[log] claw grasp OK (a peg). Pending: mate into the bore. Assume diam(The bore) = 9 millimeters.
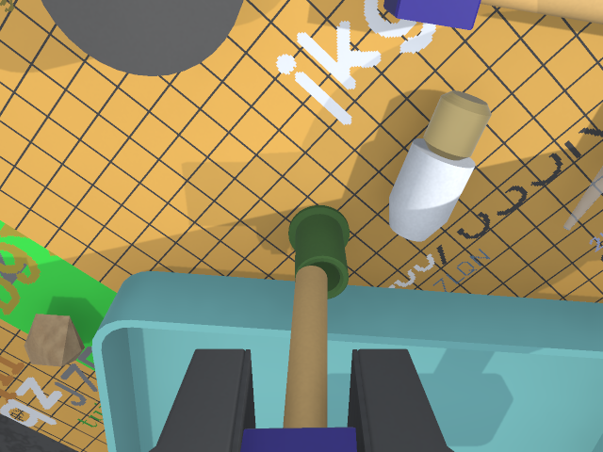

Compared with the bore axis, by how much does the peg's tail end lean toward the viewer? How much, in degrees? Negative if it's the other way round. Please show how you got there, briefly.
If it were straight, the peg would be seen about 36° from end-on
It's seen about 38° from end-on
Its tail end leans 38 - 36 = 2° away from the viewer, so its tip points toward the viewer
Answer: -2
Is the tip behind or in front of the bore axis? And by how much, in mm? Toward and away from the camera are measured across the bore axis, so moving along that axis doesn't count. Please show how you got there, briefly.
Tip at (311, 278), bore at (321, 279)
Gap along the axis ≈ 3.2 mm
Pushed straight in, it lands at (311, 270)
Its miss has a component of 9.3 px toward the viewer
Scale that way ≈ 3.39 px/mm
Offset = 9.3 / 3.39 = 2.7 mm
Answer: 2.7 mm in front
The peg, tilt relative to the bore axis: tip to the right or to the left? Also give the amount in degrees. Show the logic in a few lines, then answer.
Tip at (311, 278)
30 mm back along its center line: (307, 379)
If it were straight, that would be at (314, 374)
The difference has a component of 7.4 px to the left
At about 5.45 px/mm, that's 7.4 / 5.45 = 1.4 mm
Its tail end leans asin(1.4 / 30) = 3° that way, so its tip points to the right
Answer: 3° right
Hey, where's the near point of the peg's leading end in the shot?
(310, 265)
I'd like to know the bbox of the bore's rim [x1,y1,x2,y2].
[303, 264, 340, 294]
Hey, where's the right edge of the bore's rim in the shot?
(340, 278)
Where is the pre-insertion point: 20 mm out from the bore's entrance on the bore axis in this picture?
(325, 335)
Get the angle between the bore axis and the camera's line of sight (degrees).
36
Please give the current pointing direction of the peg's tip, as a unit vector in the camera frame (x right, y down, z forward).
[0.04, -0.53, 0.84]
